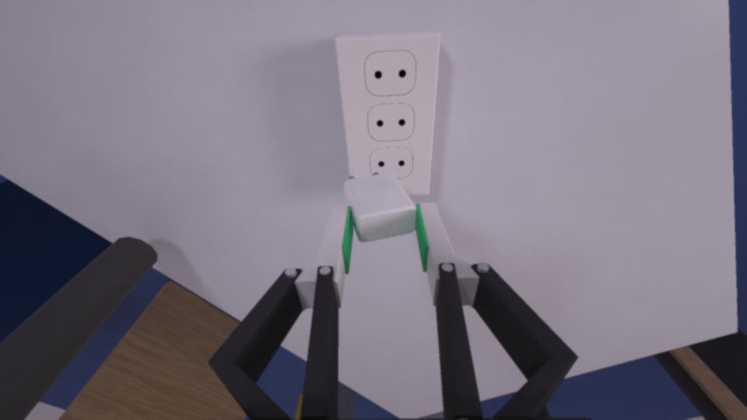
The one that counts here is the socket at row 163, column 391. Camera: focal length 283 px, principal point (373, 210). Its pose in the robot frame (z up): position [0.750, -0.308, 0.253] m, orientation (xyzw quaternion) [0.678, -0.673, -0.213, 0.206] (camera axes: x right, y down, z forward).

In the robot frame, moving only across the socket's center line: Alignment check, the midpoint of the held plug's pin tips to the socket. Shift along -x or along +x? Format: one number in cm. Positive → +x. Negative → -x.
-1.41
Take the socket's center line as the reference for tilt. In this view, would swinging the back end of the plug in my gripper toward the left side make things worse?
No
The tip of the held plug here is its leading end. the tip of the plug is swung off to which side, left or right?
left
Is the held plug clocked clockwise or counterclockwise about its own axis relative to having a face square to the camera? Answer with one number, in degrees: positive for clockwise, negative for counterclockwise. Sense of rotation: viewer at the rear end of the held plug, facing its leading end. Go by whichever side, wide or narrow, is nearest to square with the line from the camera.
19
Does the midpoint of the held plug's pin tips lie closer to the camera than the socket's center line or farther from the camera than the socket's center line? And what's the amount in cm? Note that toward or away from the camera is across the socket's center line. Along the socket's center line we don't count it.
closer, 1.46 cm
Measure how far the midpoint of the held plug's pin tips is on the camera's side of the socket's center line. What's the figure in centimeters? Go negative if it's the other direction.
1.46
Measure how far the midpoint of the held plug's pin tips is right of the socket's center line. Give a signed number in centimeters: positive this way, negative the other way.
-2.34
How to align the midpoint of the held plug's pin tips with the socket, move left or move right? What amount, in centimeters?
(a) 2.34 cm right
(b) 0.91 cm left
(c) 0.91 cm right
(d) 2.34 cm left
a
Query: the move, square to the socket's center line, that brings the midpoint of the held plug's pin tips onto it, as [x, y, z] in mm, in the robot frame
[-14.1, -23.8, 0.0]
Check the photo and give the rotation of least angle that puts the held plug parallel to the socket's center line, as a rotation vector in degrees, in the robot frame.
[-15, 0, 0]
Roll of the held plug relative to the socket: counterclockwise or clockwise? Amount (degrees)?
0°
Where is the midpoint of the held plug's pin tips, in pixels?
(363, 176)
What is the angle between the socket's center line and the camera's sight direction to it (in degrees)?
25°
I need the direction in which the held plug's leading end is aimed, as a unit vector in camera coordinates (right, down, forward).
[-0.25, -0.54, 0.80]
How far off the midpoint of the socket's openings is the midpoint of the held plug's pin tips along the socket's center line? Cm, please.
5.21 cm
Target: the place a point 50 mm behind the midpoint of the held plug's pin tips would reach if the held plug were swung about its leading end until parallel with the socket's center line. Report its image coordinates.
(360, 213)
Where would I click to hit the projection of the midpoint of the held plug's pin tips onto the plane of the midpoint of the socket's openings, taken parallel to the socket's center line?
(366, 149)
